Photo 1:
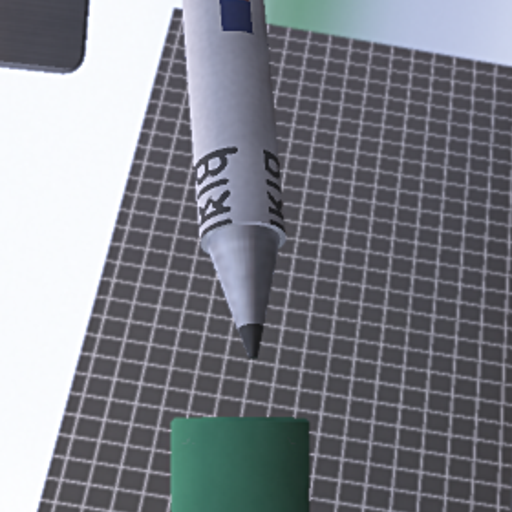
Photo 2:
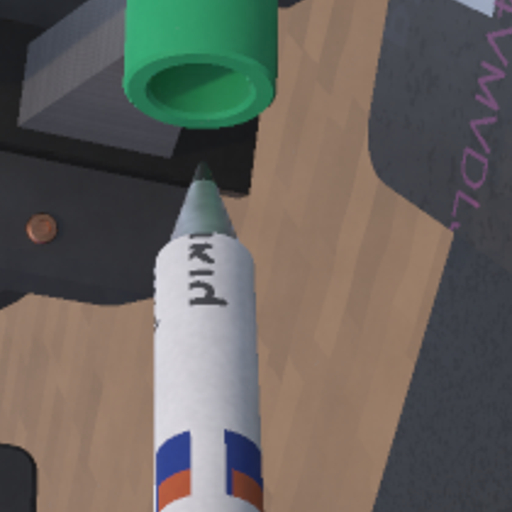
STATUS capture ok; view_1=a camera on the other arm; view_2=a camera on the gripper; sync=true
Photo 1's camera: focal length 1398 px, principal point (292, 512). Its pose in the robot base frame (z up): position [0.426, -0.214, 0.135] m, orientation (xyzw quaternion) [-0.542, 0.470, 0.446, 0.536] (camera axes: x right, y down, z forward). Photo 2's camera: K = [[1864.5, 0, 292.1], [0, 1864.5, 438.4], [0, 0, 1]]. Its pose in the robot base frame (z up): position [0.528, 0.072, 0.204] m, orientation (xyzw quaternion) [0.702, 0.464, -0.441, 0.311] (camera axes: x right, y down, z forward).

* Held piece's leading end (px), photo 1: (253, 358)
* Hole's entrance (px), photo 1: (240, 418)
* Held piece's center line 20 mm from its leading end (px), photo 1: (238, 180)
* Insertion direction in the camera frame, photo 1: [0.00, 1.00, 0.05]
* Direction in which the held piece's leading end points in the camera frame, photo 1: [0.09, 0.97, -0.24]
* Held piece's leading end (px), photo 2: (203, 165)
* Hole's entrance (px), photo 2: (200, 92)
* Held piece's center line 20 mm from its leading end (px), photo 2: (205, 325)
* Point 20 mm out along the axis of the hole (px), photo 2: (196, 285)
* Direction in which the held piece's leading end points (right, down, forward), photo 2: [-0.04, -0.80, 0.60]
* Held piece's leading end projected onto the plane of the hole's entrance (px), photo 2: (204, 109)
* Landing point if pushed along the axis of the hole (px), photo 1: (253, 417)
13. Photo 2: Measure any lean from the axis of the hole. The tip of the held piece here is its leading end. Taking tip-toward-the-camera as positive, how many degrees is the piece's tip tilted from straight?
-17 degrees
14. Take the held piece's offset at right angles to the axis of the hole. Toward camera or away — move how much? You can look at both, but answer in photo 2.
3 mm toward the camera.
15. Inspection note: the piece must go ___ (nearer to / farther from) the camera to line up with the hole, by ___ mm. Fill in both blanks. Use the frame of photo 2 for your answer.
Nearer to, 3 mm
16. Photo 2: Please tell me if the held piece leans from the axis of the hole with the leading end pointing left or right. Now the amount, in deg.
1° left
